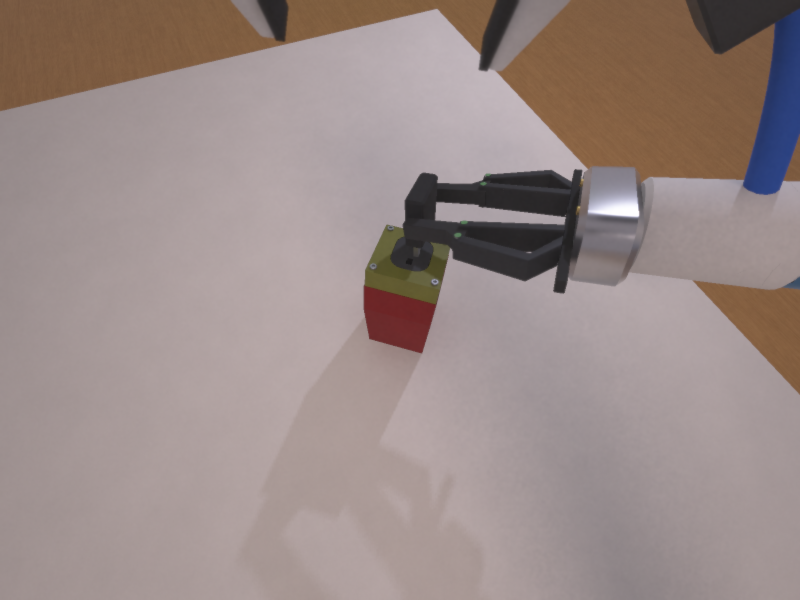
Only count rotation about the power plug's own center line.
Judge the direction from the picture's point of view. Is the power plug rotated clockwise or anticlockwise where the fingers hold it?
Anticlockwise
